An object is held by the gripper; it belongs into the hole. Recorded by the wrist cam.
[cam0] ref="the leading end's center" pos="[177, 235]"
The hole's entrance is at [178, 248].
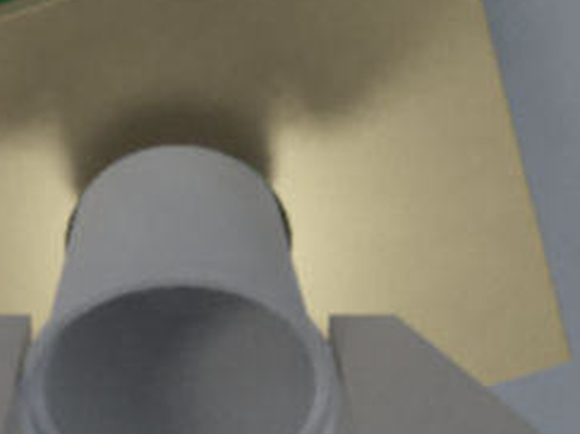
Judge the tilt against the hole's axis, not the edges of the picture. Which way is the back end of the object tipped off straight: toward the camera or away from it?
The back end is tipped away from the camera.
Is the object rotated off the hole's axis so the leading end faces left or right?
right
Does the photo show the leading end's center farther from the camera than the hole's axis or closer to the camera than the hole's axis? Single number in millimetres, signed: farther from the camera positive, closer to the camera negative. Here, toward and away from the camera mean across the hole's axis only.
-7.4
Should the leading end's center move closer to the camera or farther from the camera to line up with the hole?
farther
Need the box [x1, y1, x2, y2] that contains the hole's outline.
[64, 146, 291, 342]
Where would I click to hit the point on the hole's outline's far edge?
[184, 341]
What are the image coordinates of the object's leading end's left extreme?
[74, 239]
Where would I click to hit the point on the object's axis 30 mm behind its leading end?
[179, 395]
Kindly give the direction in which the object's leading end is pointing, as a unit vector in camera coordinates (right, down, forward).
[-0.01, -0.41, 0.91]
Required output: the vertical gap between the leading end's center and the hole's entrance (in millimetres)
7.6 mm
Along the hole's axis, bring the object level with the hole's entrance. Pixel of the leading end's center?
[176, 207]
